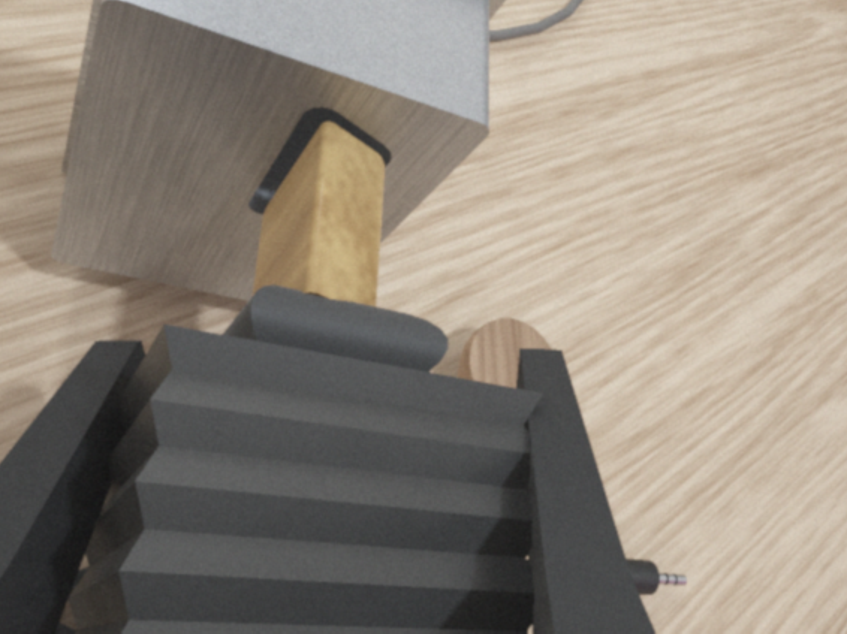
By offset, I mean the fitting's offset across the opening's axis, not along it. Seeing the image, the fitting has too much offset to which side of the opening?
The right
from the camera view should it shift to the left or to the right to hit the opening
to the left
